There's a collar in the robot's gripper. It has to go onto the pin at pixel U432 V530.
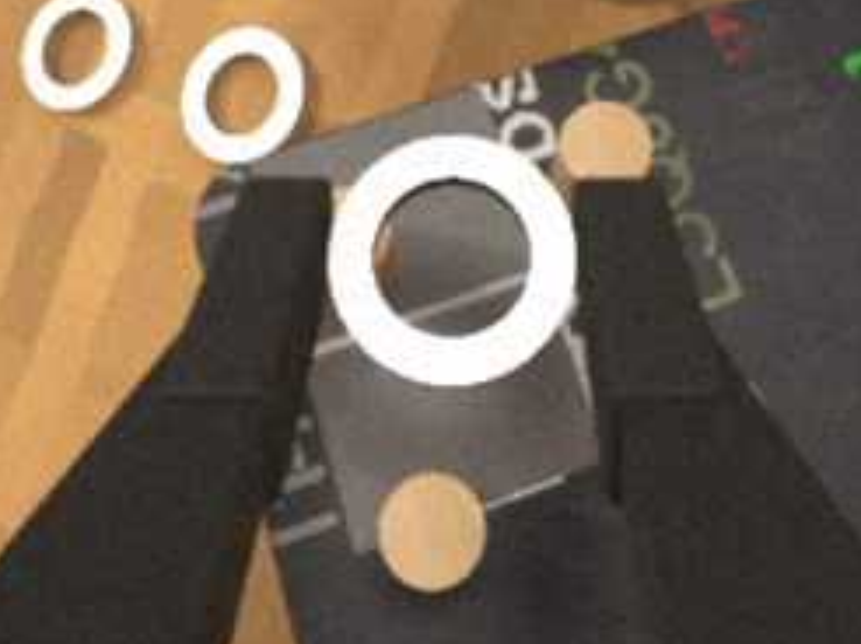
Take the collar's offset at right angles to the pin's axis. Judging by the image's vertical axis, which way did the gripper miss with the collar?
Up
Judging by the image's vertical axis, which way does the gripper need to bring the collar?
Down
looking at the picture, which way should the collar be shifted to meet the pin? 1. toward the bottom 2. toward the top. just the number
1
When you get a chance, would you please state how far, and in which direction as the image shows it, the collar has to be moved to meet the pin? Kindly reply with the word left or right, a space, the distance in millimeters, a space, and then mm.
left 2.2 mm
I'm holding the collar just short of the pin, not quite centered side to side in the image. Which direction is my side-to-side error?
Rightward.
